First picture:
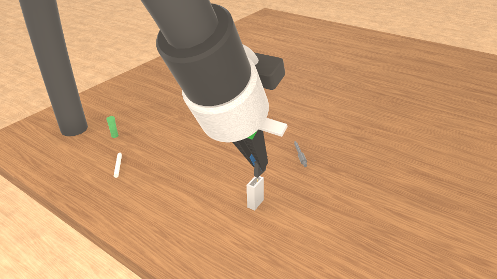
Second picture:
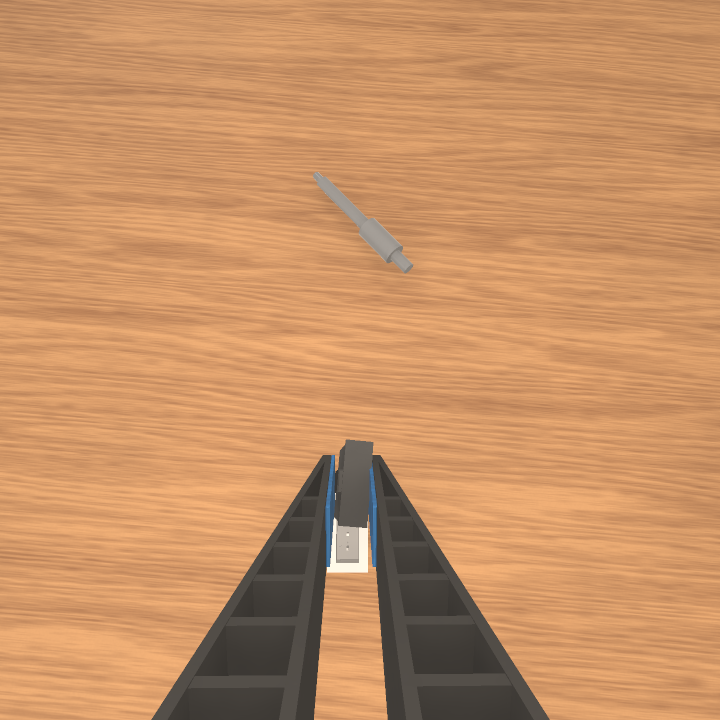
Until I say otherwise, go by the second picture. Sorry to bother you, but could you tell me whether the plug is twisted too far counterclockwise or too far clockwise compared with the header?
Clockwise
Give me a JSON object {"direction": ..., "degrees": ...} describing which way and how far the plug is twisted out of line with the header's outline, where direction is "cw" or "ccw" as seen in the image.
{"direction": "cw", "degrees": 5}
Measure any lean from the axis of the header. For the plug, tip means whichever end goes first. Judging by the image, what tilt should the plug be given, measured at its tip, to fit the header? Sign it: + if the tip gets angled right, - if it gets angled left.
5°
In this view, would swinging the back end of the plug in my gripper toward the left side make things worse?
No
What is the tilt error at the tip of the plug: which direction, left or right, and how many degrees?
Left, 5°
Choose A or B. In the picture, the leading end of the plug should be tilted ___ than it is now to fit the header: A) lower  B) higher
A
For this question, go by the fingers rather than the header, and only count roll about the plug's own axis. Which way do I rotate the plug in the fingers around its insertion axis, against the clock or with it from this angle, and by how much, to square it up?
Against the clock, 5°
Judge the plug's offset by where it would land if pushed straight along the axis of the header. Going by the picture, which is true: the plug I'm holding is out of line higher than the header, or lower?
higher
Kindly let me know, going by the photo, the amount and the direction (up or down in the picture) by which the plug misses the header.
Up, 13.0 mm
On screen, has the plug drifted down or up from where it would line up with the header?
Up
